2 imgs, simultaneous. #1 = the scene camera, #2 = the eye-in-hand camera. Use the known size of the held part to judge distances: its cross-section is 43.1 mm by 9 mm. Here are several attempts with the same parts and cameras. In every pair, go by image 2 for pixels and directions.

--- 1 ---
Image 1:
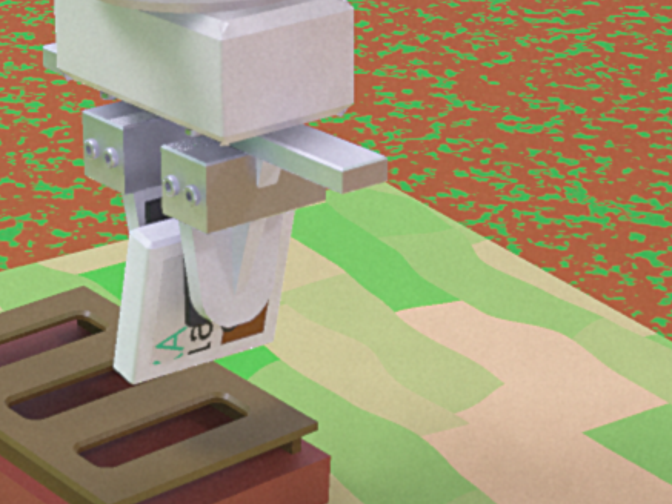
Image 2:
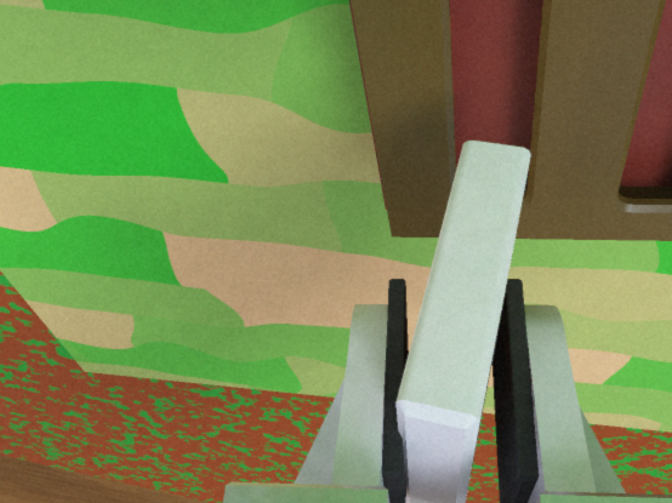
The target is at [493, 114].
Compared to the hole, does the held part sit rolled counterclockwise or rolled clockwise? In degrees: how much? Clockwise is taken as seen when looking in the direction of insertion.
clockwise, 4 deg
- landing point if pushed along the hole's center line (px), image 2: [489, 153]
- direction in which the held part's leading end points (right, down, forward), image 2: [0.26, -0.83, 0.50]
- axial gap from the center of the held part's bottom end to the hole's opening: 17.4 mm

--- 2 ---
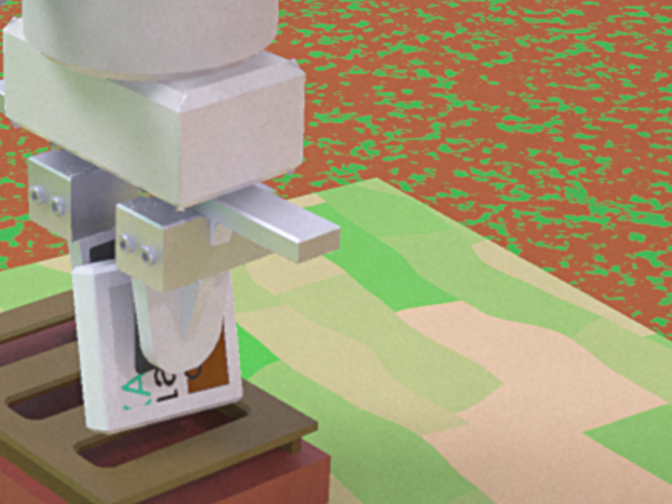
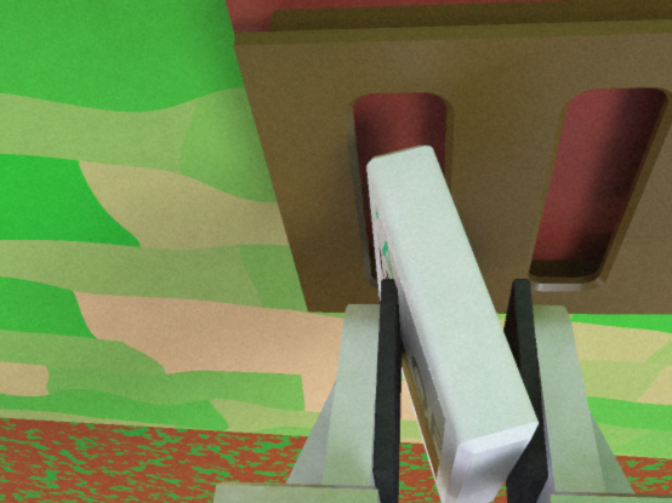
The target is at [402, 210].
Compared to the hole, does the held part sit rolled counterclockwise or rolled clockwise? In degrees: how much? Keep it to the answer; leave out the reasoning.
0 deg
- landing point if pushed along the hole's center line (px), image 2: [400, 212]
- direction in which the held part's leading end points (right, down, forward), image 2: [-0.25, -0.86, 0.44]
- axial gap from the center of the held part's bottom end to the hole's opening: 3.7 mm

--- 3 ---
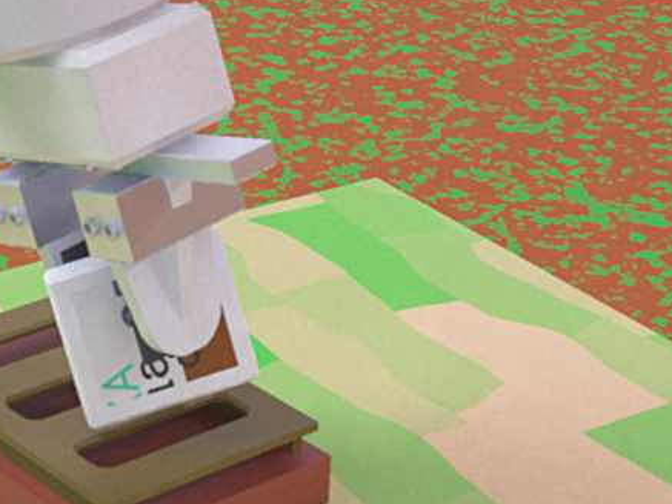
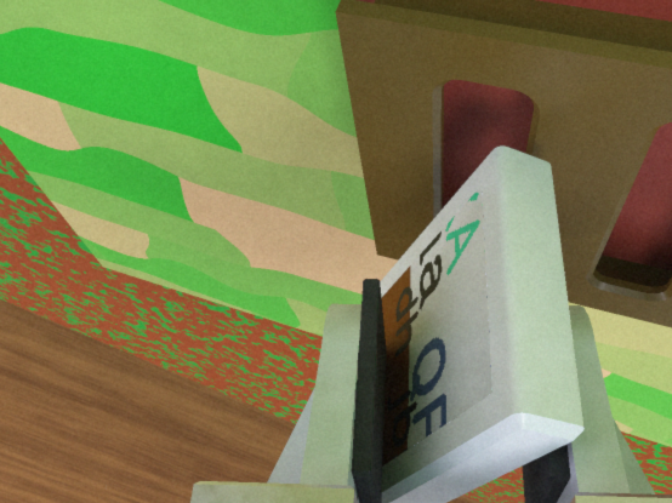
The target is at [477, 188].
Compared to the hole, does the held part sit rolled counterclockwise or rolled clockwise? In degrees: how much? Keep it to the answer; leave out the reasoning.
clockwise, 28 deg
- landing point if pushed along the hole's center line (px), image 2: [462, 188]
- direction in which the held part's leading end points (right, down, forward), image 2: [0.05, -0.84, 0.54]
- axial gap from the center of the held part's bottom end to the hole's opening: 8.8 mm

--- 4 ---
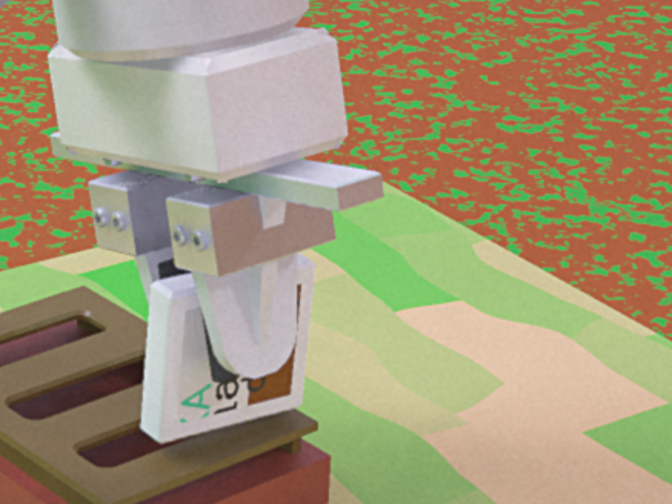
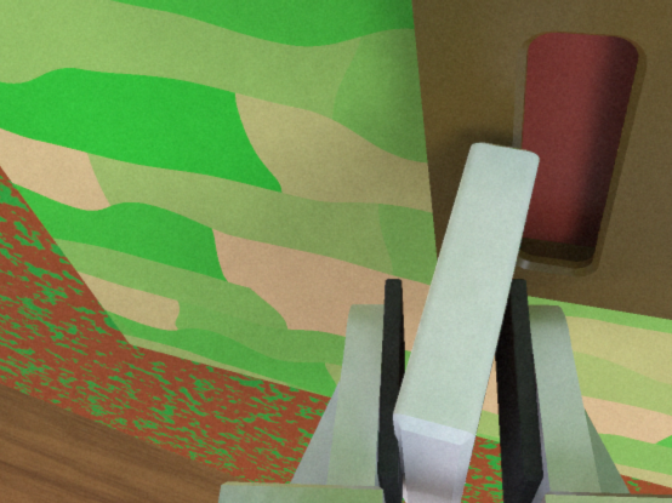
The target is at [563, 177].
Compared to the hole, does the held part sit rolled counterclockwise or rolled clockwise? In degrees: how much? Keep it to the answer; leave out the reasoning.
clockwise, 5 deg
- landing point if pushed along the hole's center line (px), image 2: [496, 215]
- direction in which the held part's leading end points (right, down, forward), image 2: [0.29, -0.85, 0.43]
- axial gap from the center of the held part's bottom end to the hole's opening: 3.2 mm

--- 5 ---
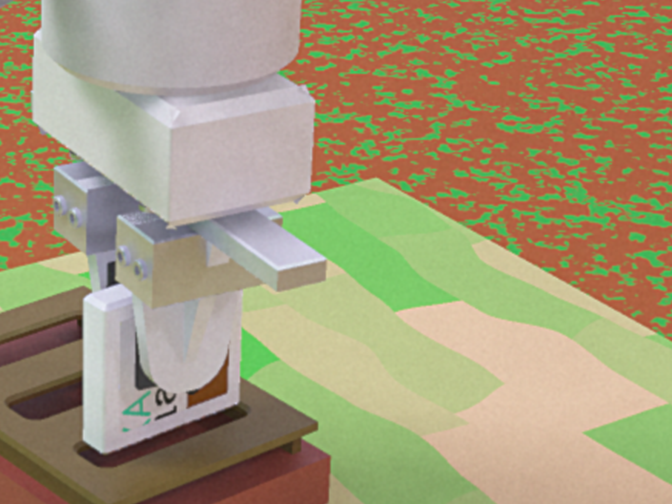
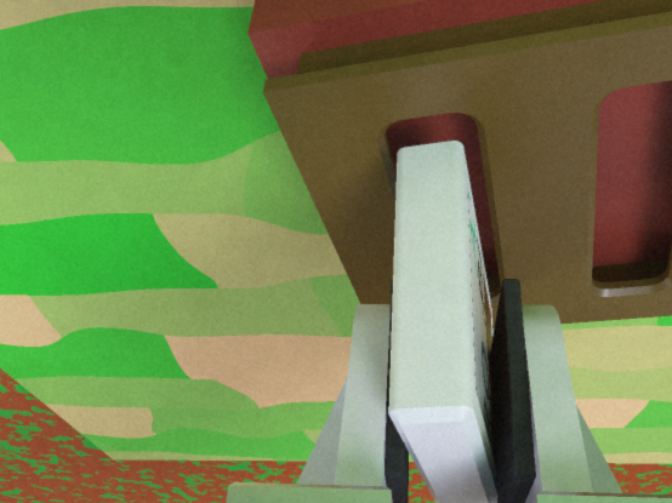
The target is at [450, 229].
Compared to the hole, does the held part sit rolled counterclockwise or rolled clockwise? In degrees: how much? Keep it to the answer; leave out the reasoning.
0 deg
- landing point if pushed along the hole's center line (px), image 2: [450, 227]
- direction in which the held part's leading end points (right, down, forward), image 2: [0.05, -0.84, 0.54]
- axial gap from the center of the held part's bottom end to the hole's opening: 1.4 mm

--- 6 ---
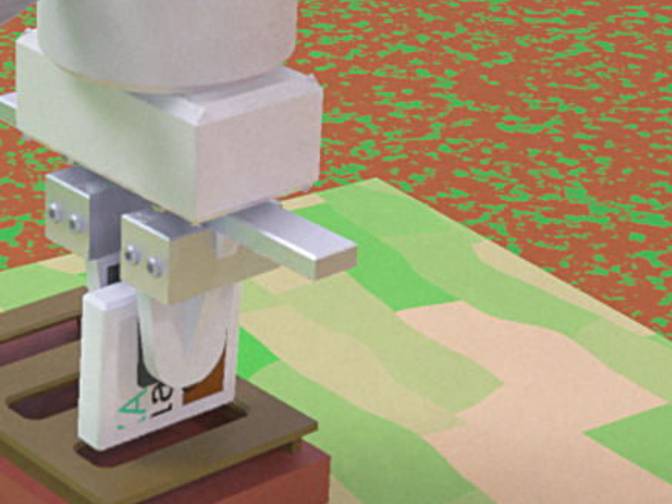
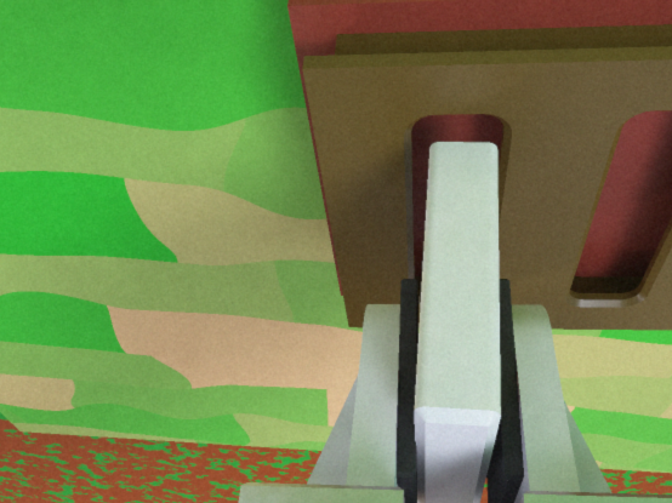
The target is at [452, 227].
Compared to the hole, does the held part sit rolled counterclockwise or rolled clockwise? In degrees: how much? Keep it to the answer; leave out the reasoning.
0 deg
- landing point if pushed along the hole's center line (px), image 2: [457, 221]
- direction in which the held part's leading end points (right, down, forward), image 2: [0.10, -0.84, 0.53]
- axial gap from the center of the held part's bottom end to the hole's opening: 2.5 mm
